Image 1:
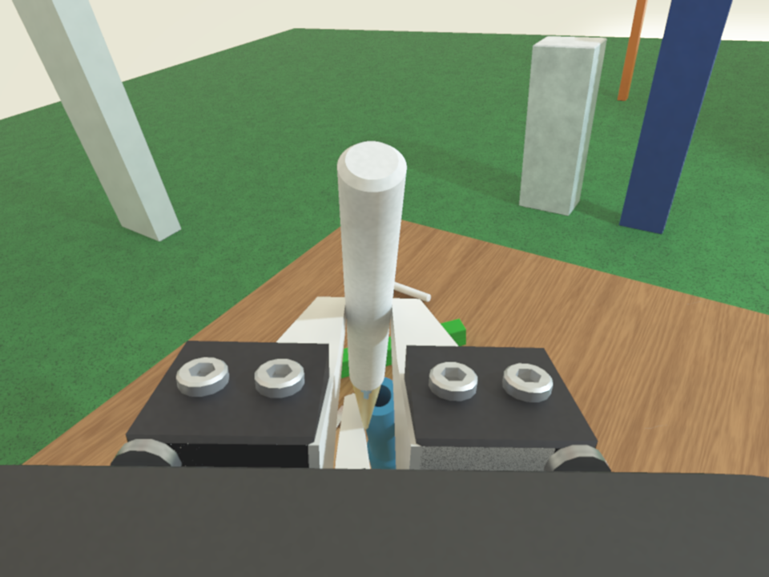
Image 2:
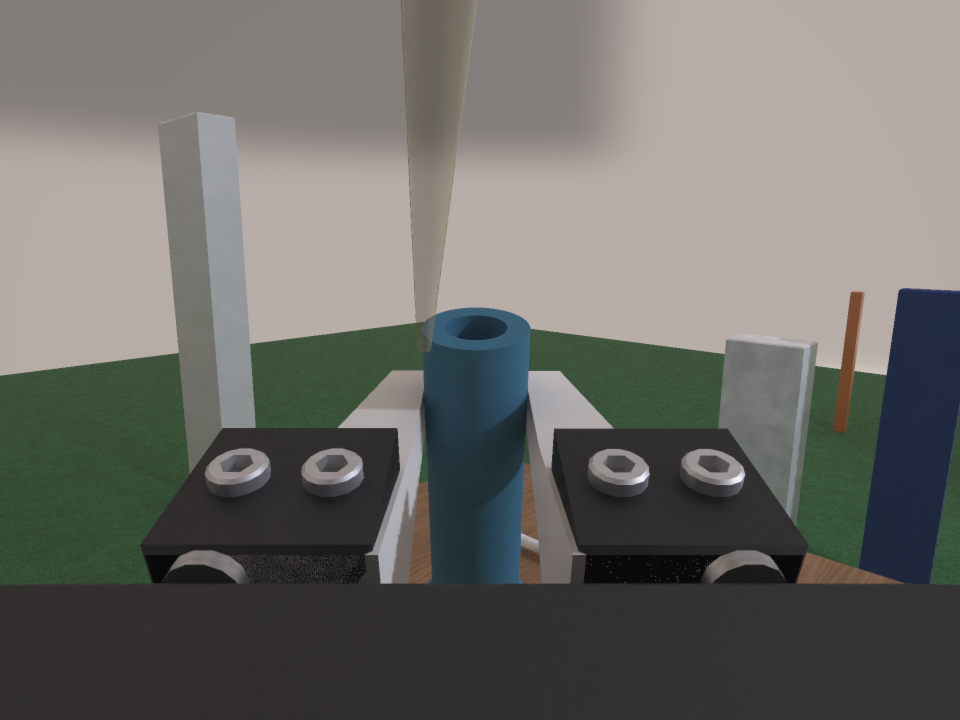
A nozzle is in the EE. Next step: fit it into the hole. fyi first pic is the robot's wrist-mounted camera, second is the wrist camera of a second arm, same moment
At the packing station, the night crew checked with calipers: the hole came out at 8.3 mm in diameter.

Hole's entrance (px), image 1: (379, 395)
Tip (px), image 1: (365, 426)
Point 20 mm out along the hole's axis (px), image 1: (374, 367)
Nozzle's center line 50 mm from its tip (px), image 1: (367, 367)
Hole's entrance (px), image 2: (476, 327)
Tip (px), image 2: (423, 348)
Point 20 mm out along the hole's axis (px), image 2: (476, 169)
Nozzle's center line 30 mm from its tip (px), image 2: (436, 56)
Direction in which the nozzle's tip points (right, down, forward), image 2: [-0.09, 0.83, 0.54]
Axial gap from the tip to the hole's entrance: 2 mm
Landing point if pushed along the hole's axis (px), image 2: (424, 363)
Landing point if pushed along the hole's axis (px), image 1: (366, 428)
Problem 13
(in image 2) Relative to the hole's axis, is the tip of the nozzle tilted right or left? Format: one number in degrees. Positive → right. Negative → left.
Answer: -4.3
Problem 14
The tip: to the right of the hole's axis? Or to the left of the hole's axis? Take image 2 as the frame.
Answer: Left
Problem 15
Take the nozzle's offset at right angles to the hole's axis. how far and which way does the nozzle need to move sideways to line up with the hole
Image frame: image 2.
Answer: 6 mm right
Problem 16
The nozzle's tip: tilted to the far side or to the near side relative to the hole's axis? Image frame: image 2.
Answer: Far side
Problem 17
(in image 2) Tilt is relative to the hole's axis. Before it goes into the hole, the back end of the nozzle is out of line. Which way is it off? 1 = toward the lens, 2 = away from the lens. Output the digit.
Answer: 1
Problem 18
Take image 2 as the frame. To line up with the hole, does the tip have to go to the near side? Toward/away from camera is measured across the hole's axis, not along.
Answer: No
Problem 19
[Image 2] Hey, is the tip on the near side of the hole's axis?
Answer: Yes
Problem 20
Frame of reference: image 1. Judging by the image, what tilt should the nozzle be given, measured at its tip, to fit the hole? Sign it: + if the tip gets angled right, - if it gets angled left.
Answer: 4.4°
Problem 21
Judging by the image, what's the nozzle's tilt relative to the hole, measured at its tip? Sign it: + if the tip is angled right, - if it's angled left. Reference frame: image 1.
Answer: -4.4°
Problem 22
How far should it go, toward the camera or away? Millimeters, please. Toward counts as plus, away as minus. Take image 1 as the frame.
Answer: -11 mm
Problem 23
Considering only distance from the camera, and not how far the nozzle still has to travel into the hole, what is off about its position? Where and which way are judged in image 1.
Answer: It is too close to the camera
